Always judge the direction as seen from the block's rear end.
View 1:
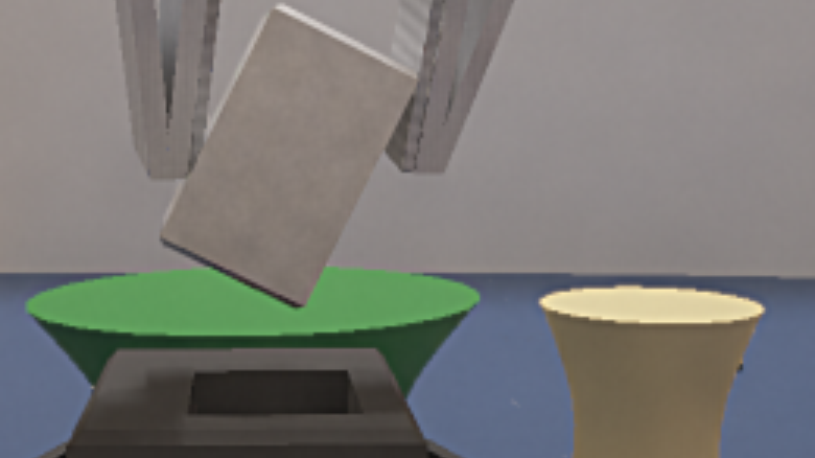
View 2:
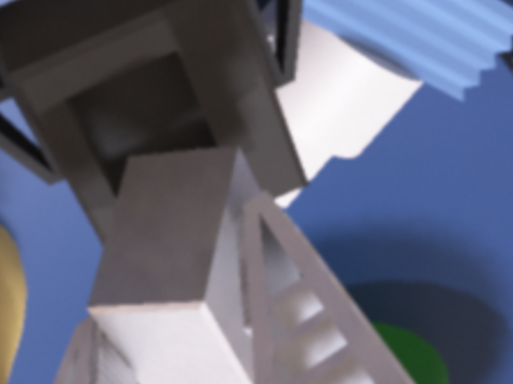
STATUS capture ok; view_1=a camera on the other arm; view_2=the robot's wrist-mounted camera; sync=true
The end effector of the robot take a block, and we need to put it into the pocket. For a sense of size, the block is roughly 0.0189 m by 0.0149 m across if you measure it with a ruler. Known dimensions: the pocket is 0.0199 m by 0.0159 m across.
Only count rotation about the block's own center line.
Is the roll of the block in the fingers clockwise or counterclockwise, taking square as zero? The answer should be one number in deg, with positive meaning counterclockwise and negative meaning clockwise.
-17.2
